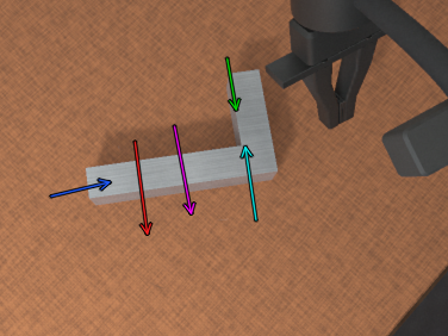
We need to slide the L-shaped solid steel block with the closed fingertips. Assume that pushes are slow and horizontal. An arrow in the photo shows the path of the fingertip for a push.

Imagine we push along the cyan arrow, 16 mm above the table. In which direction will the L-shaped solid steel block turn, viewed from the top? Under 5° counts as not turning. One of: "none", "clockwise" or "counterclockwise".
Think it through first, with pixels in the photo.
The push goes from [256, 220] to [245, 147].
In the photo, it goes mostly up.
The center of mass is at [201, 156].
The push's line passes right of the center of mass.
Pushing up, right of the center of mass, turns it counterclockwise.
Answer: counterclockwise
